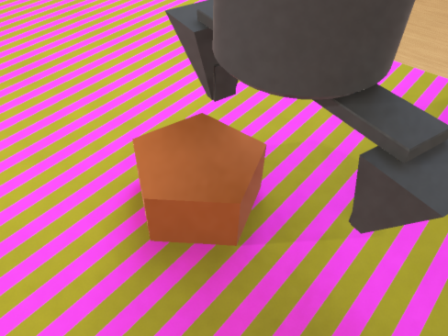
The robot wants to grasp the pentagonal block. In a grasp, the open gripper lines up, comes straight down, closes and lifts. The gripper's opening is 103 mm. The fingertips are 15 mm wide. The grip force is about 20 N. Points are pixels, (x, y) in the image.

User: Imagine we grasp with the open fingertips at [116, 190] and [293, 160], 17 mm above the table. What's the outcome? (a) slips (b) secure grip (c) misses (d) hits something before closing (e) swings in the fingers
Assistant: b
